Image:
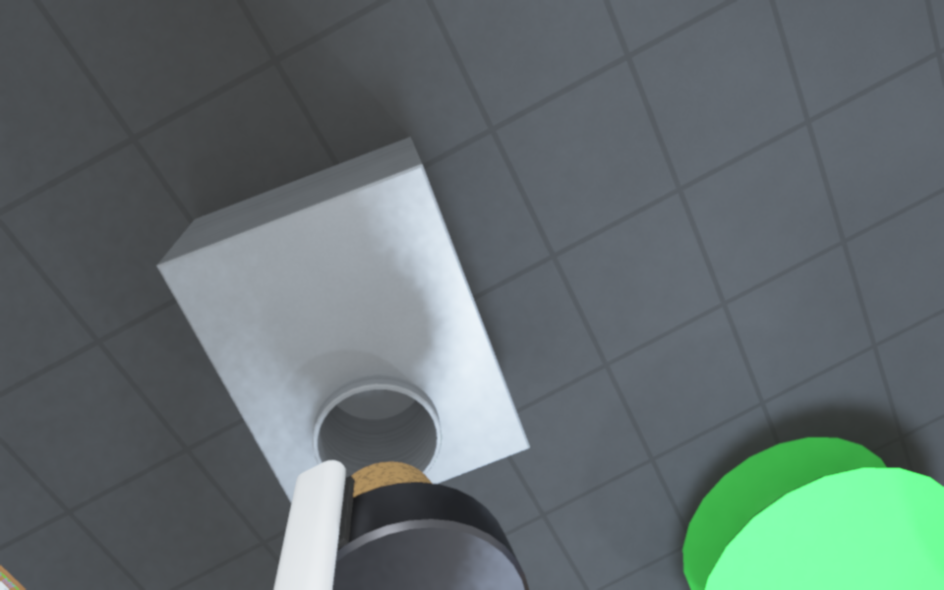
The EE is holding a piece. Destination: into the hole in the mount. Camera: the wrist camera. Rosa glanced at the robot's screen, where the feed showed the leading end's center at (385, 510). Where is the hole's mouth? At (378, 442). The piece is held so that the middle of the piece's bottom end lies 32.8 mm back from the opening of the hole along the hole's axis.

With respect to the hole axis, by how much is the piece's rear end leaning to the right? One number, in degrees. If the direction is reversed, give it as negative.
6
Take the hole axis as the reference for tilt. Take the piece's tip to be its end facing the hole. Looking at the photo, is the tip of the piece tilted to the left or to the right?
To the left.
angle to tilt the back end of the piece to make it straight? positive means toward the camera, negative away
-5°
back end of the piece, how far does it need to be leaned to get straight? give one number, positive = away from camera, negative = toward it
+5°
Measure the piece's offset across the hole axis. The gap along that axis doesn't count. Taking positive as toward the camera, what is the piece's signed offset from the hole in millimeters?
+2.0 mm
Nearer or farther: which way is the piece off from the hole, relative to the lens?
Nearer
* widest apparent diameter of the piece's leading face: 109 px
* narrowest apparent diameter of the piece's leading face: 92 px
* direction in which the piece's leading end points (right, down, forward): [-0.24, -0.26, 0.94]
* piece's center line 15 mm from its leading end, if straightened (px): (387, 554)
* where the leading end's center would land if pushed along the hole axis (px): (381, 435)
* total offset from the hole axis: 2.3 mm
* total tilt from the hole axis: 8°
